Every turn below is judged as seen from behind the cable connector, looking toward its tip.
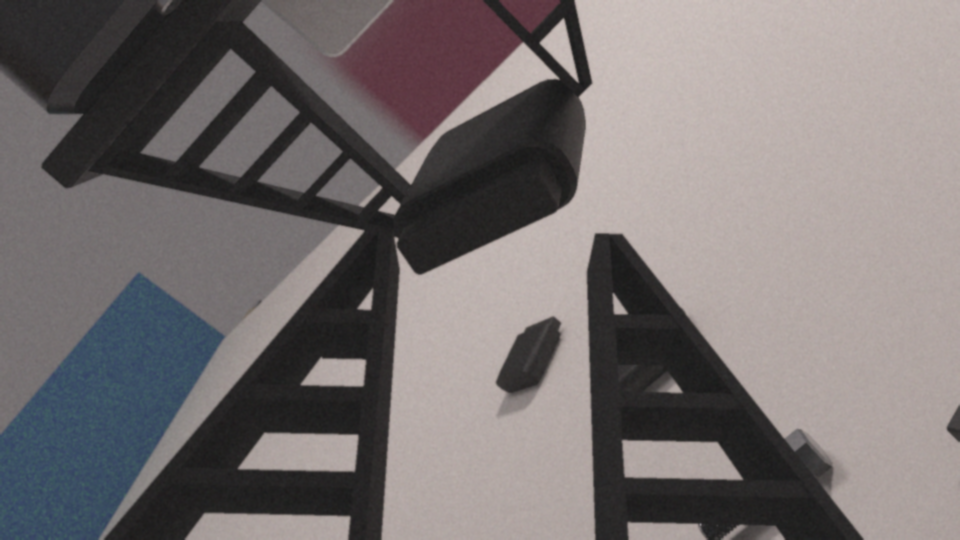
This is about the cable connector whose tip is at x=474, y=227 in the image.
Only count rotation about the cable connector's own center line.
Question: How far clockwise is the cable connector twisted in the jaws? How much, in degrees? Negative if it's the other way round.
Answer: -15

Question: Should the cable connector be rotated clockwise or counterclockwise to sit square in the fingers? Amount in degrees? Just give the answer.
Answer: Clockwise, 15°
